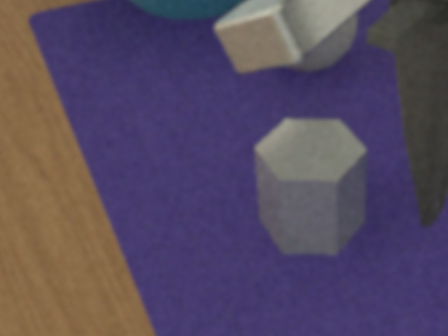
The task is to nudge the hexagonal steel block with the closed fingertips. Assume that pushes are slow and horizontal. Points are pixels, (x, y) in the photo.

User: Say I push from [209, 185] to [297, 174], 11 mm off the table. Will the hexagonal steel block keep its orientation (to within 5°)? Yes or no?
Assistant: No
